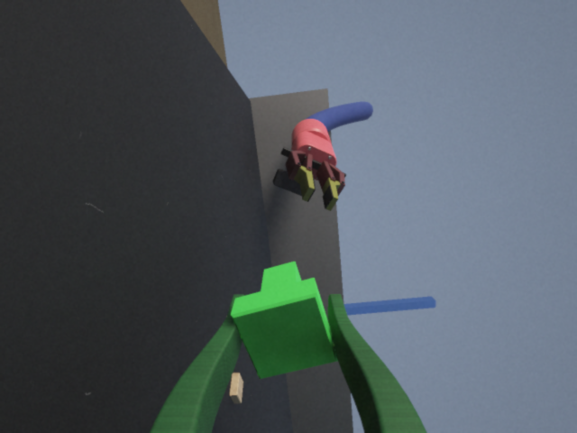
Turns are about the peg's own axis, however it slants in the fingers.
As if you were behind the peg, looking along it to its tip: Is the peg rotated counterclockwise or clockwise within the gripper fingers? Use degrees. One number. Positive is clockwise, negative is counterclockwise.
-17
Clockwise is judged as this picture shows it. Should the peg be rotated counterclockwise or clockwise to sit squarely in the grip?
clockwise
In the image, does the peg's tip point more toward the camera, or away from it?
away
